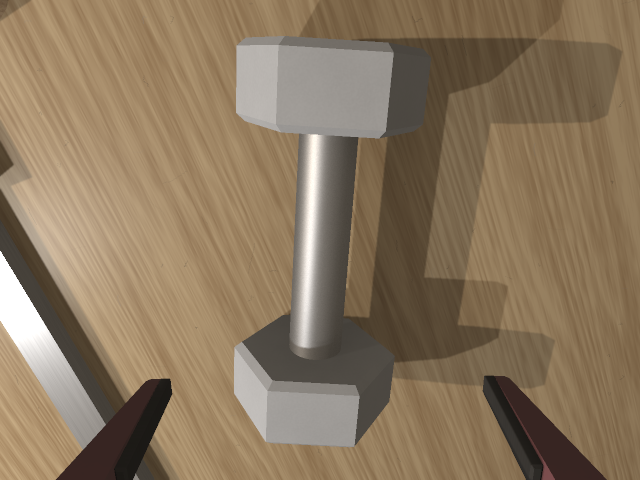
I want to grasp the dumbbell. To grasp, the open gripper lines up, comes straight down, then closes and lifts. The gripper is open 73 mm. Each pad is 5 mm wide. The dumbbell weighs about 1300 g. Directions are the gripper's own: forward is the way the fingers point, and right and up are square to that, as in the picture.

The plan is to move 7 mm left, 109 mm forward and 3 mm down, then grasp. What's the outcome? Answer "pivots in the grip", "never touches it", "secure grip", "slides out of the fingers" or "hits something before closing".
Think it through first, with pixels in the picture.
Open fingertips: (226, 245) and (392, 243)
Their height above the table: 29 mm
Way in: clear.
The fingers overlap it by 15 mm from their tips.
Width at the pads: 23 mm
Once gripped, the pads press on it about 5° from head-on.
Weight: about 1300 g
Center of mass: (321, 243), 2 mm horizontally from the middle of where it's gripped
The pads can hold that.
Answer: secure grip

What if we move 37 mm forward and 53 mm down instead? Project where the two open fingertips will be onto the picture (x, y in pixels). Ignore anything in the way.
(219, 456) and (436, 454)

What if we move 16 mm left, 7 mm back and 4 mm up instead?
(88, 389) and (419, 386)

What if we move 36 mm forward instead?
(205, 315) and (447, 313)

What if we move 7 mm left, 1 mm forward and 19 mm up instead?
(133, 312) and (457, 309)

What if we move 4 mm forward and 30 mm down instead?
(188, 473) and (467, 471)

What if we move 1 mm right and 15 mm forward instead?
(190, 351) and (467, 348)

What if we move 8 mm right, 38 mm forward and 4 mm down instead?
(232, 324) and (470, 322)
